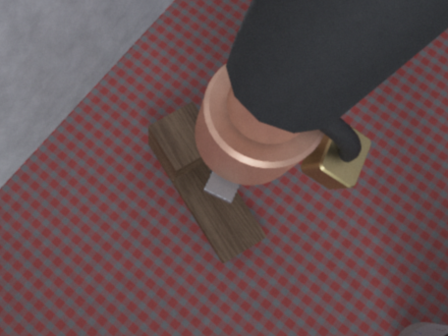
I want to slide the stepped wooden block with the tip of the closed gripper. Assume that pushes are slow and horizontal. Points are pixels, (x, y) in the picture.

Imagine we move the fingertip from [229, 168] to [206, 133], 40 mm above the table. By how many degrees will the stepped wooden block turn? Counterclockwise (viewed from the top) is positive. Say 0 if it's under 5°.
23
